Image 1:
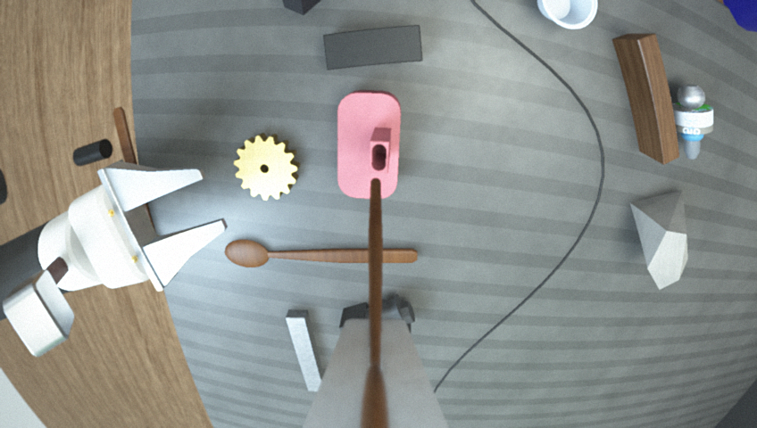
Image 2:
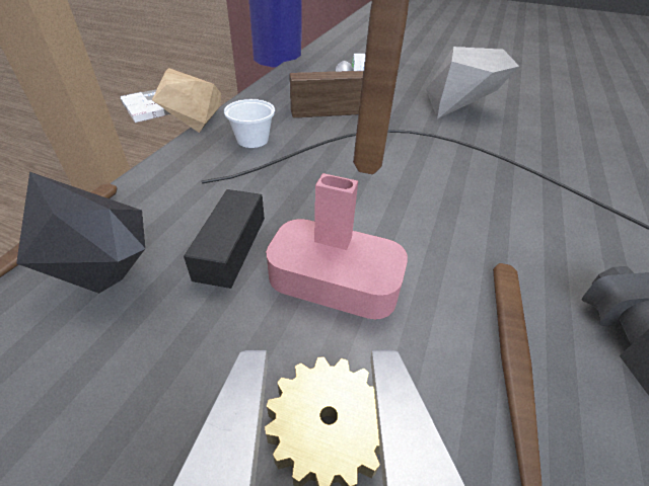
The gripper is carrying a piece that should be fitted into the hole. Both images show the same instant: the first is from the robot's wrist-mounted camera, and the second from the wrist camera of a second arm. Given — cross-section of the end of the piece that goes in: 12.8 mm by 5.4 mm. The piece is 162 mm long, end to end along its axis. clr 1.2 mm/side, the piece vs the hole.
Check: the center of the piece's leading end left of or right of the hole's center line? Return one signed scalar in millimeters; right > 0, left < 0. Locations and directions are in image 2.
12.7
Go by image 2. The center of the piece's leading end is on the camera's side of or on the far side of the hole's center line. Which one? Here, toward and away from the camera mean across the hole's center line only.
camera's side
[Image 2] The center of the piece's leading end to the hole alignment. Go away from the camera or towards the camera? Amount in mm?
3.4 mm away
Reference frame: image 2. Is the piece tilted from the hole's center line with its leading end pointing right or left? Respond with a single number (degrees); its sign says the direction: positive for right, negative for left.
-0.8
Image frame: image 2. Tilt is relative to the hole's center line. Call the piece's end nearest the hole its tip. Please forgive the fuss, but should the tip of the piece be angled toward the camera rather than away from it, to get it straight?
No
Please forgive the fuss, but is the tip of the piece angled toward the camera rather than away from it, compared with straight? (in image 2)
Yes
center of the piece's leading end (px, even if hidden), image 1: (375, 186)
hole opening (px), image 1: (379, 157)
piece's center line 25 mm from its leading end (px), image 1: (375, 206)
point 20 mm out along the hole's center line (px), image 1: (376, 169)
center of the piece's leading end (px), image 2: (366, 171)
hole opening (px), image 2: (337, 182)
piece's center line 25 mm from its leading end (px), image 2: (374, 116)
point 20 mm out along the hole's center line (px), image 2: (339, 144)
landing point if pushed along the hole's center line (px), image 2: (364, 189)
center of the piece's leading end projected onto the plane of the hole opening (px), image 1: (377, 180)
